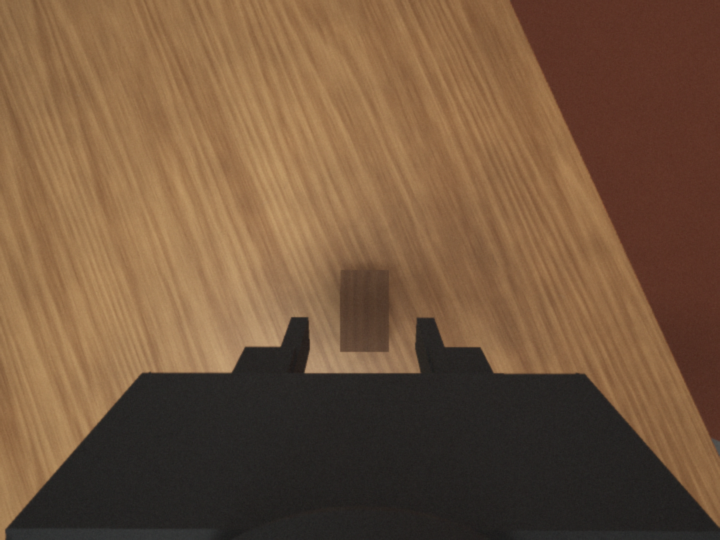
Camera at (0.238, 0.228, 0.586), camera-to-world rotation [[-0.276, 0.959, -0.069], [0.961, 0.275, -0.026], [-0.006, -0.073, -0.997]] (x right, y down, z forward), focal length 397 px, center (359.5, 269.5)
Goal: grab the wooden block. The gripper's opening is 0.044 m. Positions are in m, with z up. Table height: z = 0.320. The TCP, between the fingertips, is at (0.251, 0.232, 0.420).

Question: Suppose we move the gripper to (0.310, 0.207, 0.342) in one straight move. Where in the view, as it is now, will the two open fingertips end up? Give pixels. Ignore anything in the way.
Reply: (259, 405) and (332, 406)

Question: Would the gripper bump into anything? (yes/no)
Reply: no
